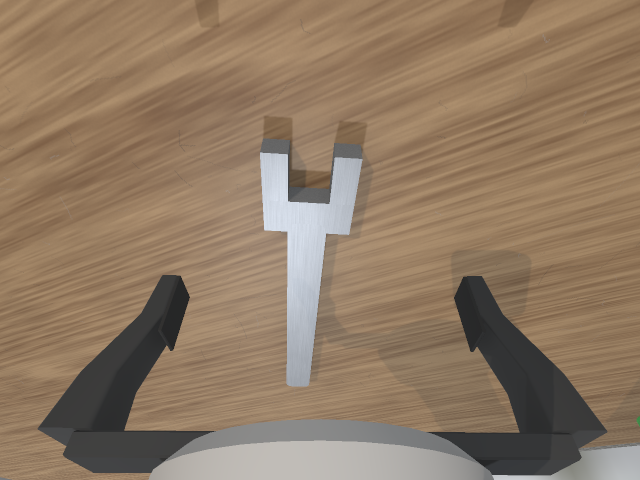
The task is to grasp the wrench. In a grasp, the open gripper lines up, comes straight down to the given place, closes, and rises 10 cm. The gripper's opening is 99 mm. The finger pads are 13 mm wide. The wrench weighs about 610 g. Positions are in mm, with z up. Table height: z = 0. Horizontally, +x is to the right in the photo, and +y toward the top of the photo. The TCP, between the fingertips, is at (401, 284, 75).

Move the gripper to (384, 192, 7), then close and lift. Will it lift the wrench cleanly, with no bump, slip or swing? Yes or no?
Yes

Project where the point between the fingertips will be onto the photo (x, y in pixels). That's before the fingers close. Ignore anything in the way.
(296, 288)
